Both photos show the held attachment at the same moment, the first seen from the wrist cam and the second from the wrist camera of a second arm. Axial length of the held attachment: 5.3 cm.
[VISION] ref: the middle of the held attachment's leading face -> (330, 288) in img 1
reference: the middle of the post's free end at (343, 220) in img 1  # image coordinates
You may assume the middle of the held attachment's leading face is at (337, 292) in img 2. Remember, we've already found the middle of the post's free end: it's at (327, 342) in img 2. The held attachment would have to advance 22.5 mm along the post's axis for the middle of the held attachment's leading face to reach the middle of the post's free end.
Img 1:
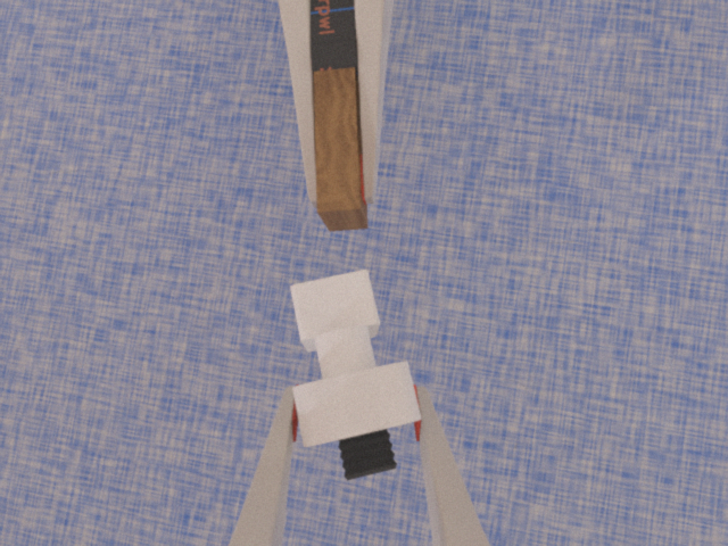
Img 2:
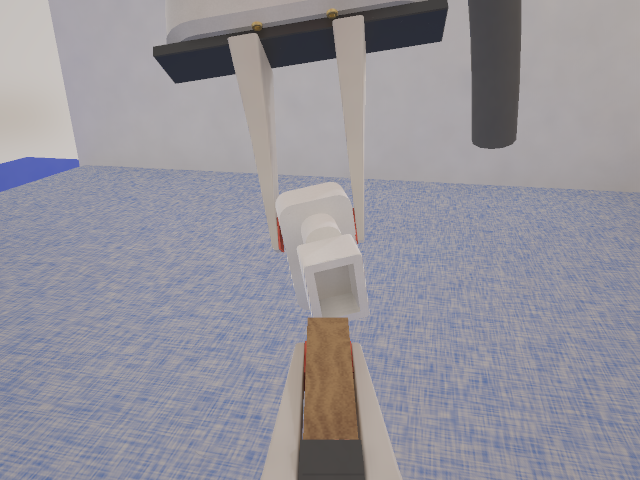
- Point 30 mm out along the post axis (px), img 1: (346, 314)
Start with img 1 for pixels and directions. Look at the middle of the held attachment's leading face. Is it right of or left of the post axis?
Left
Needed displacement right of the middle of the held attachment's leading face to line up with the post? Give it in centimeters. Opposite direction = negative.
0.48
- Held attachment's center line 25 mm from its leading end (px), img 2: (324, 259)
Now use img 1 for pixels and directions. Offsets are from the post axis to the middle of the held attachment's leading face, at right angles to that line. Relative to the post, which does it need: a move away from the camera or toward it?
away
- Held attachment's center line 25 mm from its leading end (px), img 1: (348, 370)
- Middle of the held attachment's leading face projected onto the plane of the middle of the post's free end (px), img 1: (328, 217)
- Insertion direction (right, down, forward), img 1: [-0.04, -0.98, 0.21]
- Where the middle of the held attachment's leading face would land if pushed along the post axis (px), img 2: (340, 331)
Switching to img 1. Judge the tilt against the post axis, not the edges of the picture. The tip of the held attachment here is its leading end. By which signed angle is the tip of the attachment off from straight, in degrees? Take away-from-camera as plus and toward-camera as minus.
+2°
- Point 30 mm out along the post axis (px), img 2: (326, 291)
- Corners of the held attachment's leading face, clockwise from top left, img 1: (289, 285), (367, 268), (364, 291), (298, 305)
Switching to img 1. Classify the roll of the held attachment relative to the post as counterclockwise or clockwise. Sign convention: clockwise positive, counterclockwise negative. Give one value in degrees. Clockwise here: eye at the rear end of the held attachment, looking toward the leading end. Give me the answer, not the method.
9
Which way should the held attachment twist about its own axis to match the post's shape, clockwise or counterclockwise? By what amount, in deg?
9° counterclockwise
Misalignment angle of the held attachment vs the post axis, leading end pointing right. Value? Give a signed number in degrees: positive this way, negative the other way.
-11
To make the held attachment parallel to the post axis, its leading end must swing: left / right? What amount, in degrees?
11° right
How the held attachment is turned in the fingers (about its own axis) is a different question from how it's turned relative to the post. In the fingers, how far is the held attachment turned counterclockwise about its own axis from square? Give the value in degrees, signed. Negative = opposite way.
0
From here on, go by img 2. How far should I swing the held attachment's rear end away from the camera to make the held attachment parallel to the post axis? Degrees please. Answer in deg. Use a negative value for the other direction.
1
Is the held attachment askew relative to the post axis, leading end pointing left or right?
Right
